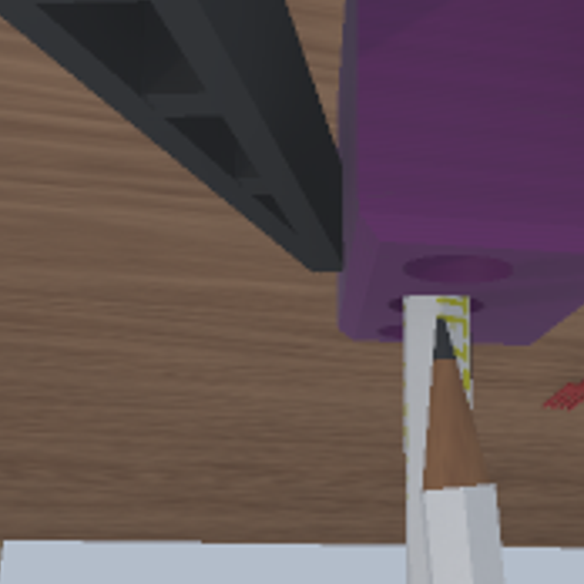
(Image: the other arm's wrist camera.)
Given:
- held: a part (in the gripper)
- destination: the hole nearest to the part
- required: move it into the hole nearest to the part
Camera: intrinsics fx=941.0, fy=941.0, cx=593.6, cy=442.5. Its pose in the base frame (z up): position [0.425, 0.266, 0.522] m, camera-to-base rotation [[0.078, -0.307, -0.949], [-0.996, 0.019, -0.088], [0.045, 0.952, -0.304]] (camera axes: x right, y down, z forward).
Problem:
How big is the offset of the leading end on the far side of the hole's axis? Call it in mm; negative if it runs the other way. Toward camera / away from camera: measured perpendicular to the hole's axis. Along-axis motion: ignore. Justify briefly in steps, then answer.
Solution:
Leading end at [440, 318], hole at [458, 270]
Gap along the axis ≈ 4.2 mm
Pushed straight in, it lands at [439, 279]
Its miss has a component of 9.9 px away from the camera
Scale that way ≈ 2.32 px/mm
Offset = 9.9 / 2.32 = 4.3 mm
=> +4.3

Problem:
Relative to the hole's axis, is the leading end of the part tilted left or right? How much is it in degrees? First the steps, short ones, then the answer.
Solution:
Leading end at [440, 318]
20 mm back along its center line: [458, 501]
If it were straight, that would be at [443, 502]
The difference has a component of 15.2 px right
At about 9.41 px/mm, that's 15.2 / 9.41 = 1.6 mm
Its back end leans asin(1.6 / 20) = 5° that way, so its leading end points left
=> left, 5°

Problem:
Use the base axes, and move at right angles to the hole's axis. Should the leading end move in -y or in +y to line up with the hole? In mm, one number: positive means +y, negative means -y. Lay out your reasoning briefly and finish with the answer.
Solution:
Move right ≈ 2.0 mm, along [-0.06, -1.00, -0.01]
Move away from the camera ≈ -4.3 mm, along [-0.97, 0.06, -0.24]
y: 2.0 × -1.0 + -4.3 × 0.06 = -2.3 mm
=> -2.3

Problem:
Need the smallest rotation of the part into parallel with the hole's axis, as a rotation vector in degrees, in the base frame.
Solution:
[-4, 2, -1]

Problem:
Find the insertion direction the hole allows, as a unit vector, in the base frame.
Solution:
[0.24, 0.00, -0.97]

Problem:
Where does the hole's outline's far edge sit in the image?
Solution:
[458, 283]

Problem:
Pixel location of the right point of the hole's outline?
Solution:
[515, 270]

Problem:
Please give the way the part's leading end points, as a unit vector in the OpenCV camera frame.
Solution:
[-0.10, -0.99, 0.03]
